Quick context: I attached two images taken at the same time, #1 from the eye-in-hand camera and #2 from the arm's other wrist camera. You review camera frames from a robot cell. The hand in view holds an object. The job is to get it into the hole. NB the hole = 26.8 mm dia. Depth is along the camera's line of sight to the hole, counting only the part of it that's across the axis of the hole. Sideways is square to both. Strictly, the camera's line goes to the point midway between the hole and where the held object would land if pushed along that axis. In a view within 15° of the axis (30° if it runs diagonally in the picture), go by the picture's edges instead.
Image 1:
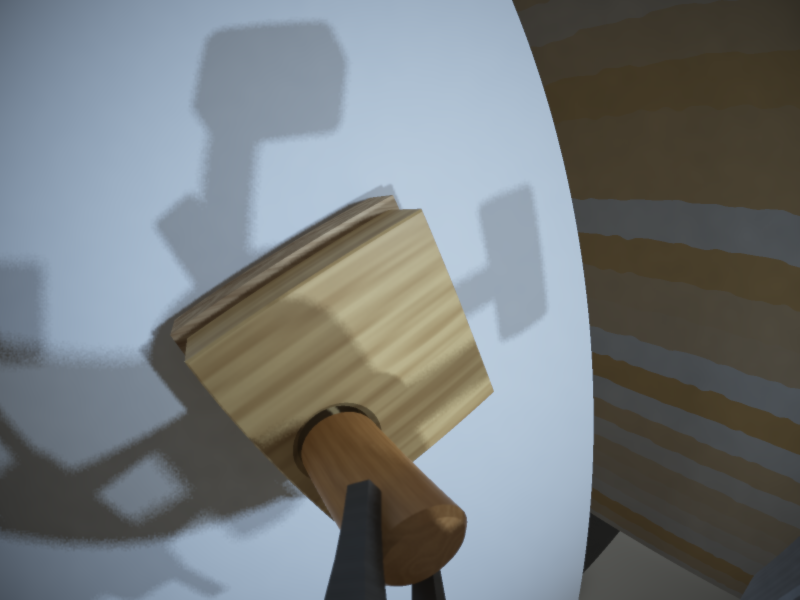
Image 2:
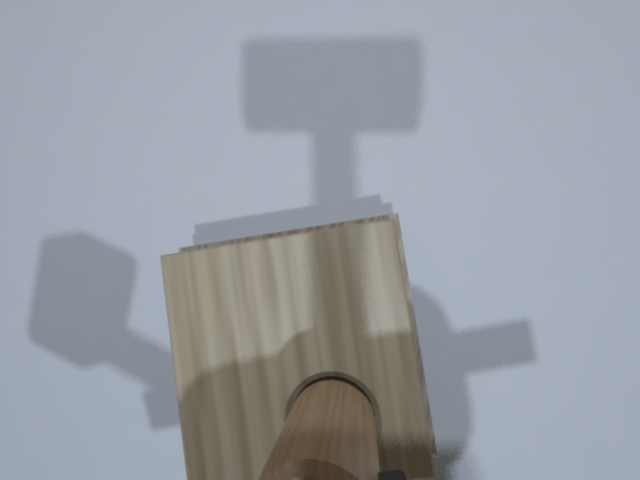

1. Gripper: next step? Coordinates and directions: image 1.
It's lined up and straight, so slide it straight in.
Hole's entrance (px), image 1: [339, 444]
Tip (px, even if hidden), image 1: [339, 445]
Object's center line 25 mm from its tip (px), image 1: [373, 491]
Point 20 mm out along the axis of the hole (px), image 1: [365, 480]
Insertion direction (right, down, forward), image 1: [-0.50, -0.19, 0.85]
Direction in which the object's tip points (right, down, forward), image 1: [-0.50, -0.19, 0.85]
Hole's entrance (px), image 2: [332, 420]
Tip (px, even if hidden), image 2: [332, 421]
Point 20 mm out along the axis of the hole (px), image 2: [326, 453]
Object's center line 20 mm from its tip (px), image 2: [326, 453]
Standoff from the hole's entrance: 0 mm
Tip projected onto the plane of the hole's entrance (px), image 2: [332, 420]
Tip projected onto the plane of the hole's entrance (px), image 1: [339, 445]
